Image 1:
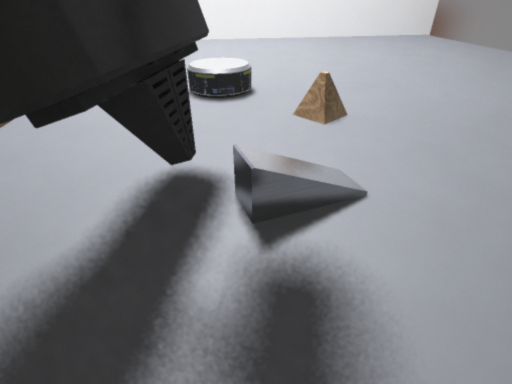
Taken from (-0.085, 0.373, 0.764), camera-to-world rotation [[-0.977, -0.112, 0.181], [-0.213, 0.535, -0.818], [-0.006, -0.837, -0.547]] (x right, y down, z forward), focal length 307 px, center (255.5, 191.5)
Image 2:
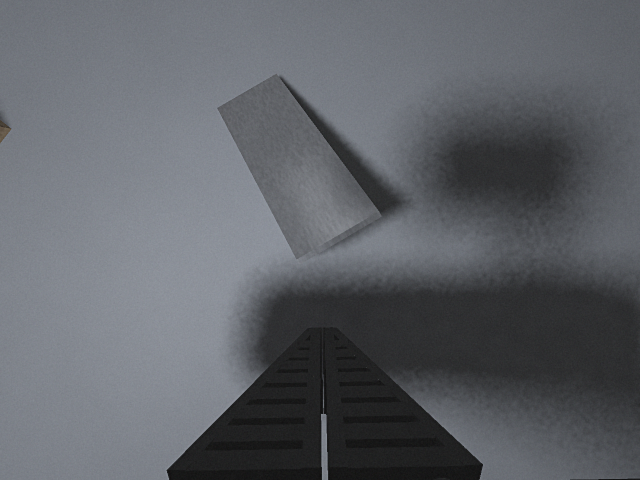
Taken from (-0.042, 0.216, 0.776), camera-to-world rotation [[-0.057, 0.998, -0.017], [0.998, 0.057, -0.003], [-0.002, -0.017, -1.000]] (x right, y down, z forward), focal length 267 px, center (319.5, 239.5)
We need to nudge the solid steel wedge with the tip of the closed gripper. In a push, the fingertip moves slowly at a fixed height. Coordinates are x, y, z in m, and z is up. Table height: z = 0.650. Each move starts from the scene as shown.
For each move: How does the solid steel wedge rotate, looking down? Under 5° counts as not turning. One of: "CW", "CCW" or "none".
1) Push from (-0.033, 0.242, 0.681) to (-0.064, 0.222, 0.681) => CCW
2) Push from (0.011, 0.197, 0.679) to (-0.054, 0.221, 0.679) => CCW
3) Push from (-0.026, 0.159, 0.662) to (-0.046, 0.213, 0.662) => CCW
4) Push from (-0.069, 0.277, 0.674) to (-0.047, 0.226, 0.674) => CW
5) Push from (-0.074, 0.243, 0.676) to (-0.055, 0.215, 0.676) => CW
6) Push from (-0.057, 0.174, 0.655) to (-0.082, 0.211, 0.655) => CW
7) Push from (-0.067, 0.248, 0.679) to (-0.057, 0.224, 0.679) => CW
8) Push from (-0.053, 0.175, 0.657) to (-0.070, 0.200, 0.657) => CW
